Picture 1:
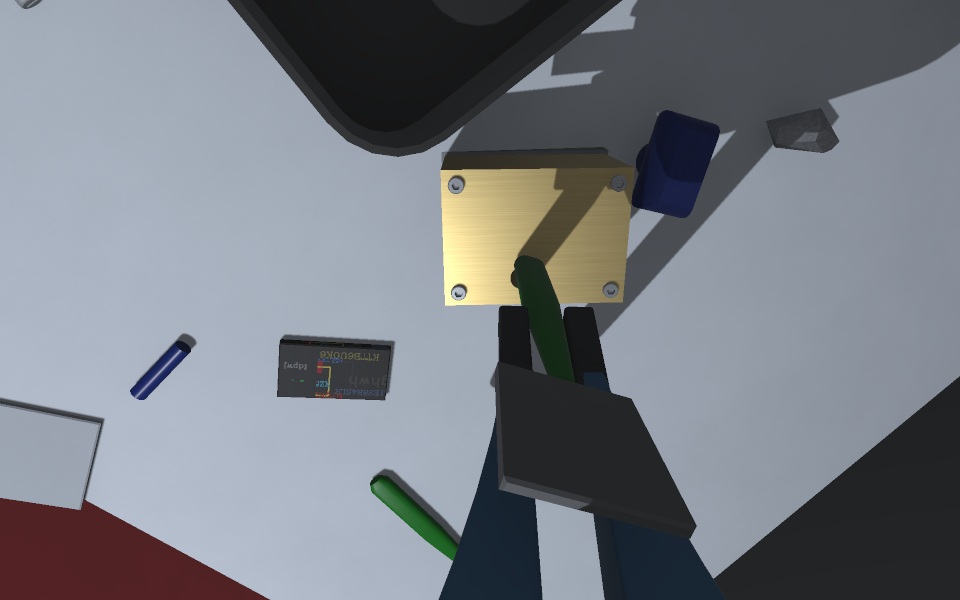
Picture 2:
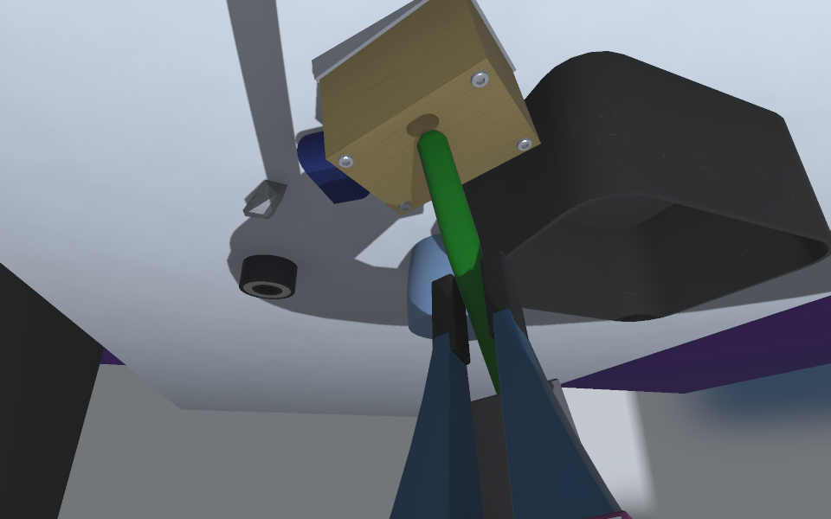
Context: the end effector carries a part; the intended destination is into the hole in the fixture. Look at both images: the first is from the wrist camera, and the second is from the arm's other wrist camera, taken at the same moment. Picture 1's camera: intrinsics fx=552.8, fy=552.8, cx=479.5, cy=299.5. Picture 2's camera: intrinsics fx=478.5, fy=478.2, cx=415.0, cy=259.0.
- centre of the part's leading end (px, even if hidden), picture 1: x=528, y=264
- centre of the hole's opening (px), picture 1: x=527, y=277
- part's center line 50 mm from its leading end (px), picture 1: x=540, y=306
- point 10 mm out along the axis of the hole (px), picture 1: x=529, y=286
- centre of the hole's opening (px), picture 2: x=422, y=125
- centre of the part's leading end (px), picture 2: x=429, y=135
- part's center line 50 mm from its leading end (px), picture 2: x=462, y=244
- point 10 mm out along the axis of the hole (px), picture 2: x=427, y=145
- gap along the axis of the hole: 0.3 mm
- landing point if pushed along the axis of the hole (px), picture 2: x=429, y=134
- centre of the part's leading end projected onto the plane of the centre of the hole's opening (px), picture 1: x=528, y=263
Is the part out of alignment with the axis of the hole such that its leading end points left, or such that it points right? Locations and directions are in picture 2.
left
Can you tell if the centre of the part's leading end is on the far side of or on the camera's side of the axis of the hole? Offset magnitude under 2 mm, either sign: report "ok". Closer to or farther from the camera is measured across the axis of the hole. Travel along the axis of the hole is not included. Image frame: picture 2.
far side
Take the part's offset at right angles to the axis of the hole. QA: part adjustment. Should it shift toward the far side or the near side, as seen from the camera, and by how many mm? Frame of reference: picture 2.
Near side, 5.5 mm
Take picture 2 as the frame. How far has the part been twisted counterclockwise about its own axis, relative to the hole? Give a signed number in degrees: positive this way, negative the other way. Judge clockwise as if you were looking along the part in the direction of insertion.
-17
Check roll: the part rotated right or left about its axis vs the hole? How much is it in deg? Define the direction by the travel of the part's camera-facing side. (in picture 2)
right, 17°
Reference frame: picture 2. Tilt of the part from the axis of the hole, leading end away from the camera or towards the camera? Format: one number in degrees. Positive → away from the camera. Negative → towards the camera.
-1
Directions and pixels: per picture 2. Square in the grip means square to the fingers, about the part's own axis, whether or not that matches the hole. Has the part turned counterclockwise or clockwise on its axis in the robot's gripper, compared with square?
clockwise
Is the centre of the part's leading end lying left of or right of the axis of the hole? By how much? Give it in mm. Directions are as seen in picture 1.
right, 2.3 mm
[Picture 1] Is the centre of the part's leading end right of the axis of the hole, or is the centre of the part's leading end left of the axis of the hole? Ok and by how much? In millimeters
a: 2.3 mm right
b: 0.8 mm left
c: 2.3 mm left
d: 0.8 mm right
a
